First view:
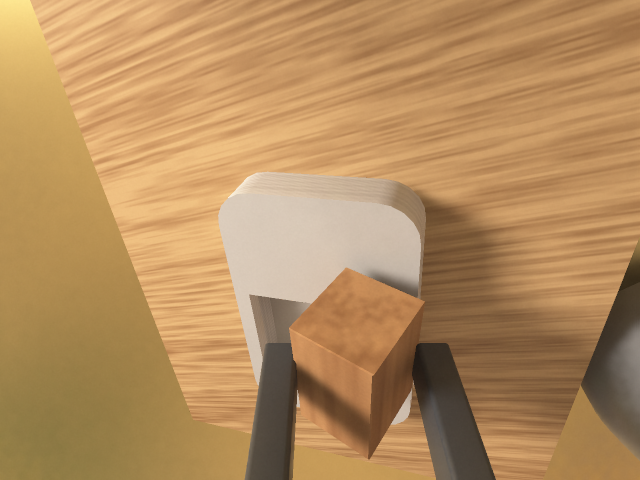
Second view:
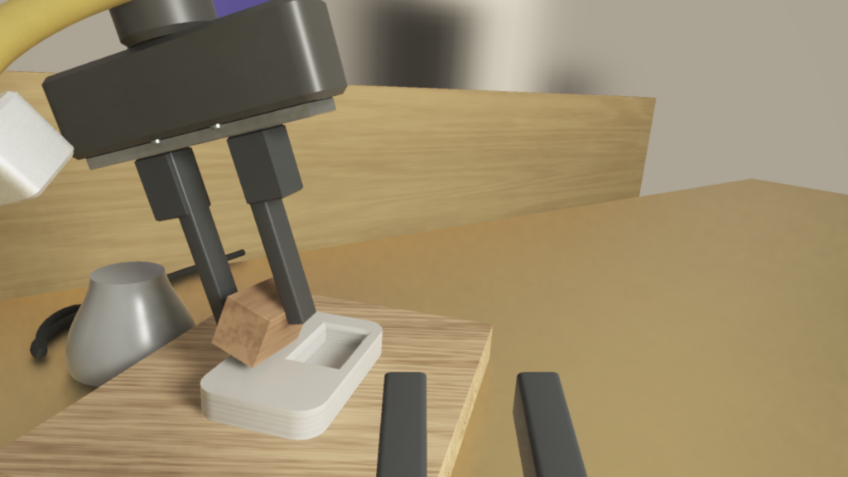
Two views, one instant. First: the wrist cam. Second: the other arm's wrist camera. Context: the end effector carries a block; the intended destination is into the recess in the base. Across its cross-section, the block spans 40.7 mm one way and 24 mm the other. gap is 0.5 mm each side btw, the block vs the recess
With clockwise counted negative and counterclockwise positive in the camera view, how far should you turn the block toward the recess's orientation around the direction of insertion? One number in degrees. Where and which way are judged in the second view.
+4°
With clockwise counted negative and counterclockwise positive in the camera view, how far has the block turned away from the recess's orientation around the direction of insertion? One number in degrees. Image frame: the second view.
-4°
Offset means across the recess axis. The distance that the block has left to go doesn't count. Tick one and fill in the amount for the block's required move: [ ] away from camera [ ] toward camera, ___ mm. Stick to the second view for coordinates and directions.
Away from camera, 5 mm
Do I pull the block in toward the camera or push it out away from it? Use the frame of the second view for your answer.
Push it out away from the camera, 5 mm.
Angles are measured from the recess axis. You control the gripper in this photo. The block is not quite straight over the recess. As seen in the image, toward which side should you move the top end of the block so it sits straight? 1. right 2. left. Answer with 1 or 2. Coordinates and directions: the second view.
2
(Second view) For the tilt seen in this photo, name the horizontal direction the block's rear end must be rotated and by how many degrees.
Left, 19°
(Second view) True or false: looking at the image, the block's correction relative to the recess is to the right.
True
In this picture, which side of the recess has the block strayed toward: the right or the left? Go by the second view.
It has strayed toward the left.
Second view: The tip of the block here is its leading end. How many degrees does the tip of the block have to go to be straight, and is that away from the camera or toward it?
6°, toward the camera
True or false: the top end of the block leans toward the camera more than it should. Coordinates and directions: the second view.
True
